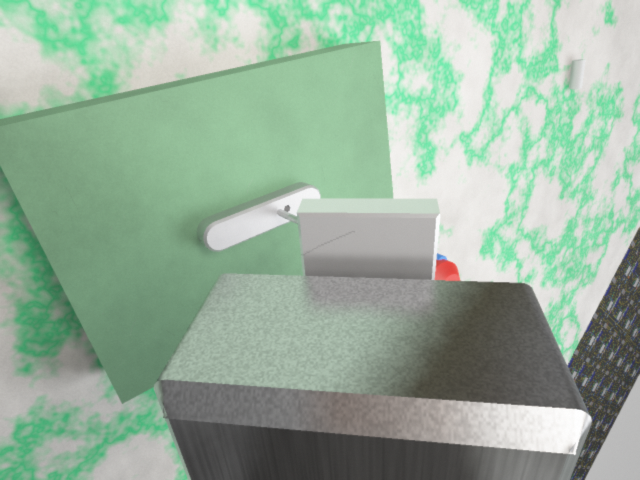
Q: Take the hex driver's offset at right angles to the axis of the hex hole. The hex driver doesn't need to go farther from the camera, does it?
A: Yes, it does.
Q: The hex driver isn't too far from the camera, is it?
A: No, it isn't.
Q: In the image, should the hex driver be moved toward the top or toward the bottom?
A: Top
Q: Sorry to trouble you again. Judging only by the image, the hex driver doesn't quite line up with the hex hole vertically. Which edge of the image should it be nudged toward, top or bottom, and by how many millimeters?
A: Top, 3.0 mm
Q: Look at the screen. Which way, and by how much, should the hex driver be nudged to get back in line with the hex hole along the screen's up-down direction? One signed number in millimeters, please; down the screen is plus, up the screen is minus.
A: -3.0 mm
